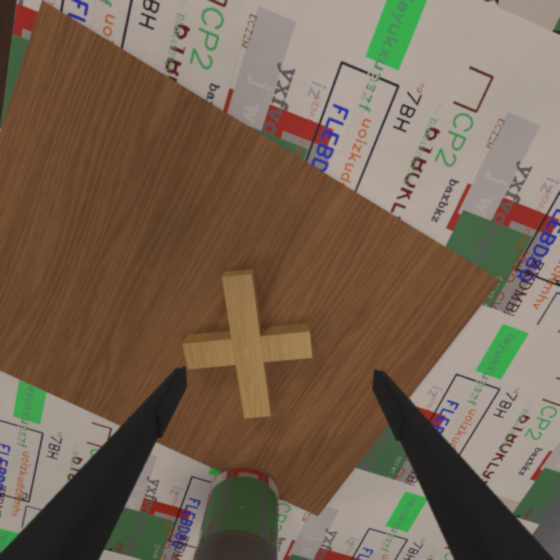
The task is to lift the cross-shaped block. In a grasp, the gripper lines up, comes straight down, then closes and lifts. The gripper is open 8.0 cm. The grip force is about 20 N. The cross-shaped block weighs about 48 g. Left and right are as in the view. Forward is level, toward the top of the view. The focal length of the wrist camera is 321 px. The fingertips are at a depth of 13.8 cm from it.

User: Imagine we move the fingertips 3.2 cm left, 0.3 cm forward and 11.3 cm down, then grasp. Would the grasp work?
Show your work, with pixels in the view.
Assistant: Open fingertips: (187, 292) and (291, 293)
Their height above the table: 1.4 cm
Way in: clear.
The fingers overlap it by 0.3 cm from their tips.
Width at the pads: 2.3 cm
Once gripped, the pads press on it about 5° from head-on.
Weight: about 48 g
Center of mass: (248, 345), 4.8 cm horizontally from the middle of where it's gripped
The pads can hold that.
Answer: Yes

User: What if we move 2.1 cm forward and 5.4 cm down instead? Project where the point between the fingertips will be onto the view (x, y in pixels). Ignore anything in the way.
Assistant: (280, 294)

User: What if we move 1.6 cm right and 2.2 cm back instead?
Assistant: (315, 420)

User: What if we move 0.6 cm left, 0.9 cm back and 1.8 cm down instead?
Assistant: (267, 374)

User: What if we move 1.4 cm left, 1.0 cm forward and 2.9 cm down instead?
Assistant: (252, 327)

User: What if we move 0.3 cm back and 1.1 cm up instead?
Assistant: (279, 399)

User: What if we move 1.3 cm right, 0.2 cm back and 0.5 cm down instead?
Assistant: (308, 375)

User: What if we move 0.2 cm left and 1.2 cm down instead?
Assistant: (275, 363)

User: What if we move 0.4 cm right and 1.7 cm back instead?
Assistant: (288, 412)
